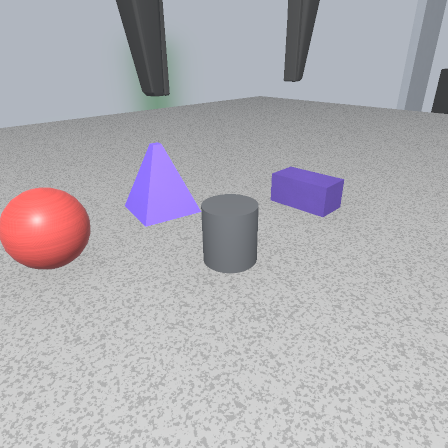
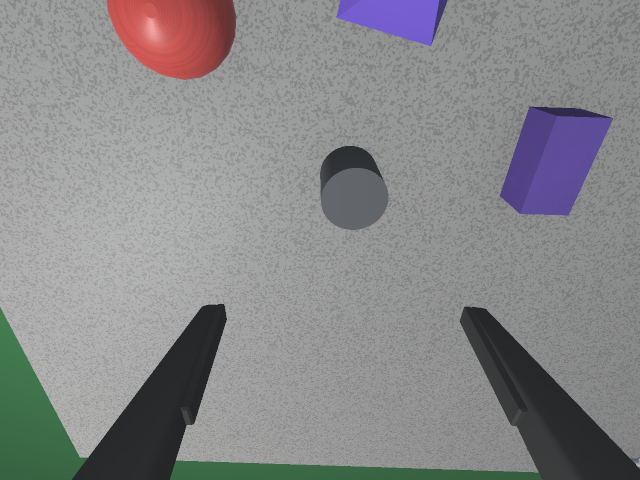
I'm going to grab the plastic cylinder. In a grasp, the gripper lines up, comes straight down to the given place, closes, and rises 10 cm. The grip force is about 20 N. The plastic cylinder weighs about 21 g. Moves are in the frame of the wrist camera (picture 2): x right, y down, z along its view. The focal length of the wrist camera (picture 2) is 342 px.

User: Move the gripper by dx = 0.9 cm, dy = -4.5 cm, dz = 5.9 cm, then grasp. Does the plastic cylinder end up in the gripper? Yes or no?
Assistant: Yes

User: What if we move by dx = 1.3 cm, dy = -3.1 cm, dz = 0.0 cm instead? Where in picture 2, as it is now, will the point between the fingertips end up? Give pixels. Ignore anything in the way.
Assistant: [384, 213]

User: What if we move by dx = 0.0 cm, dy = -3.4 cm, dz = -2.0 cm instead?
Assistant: [350, 195]

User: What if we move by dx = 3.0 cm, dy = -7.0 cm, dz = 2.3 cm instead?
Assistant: [419, 116]

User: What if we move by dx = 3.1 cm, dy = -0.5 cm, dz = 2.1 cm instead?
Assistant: [423, 288]
